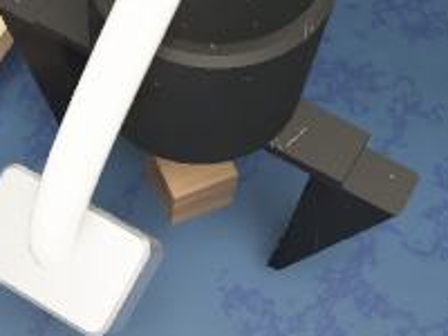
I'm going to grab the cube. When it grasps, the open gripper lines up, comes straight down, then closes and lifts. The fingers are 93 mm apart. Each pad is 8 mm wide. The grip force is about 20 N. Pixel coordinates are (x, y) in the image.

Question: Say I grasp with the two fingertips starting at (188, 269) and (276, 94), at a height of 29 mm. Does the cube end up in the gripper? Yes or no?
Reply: No
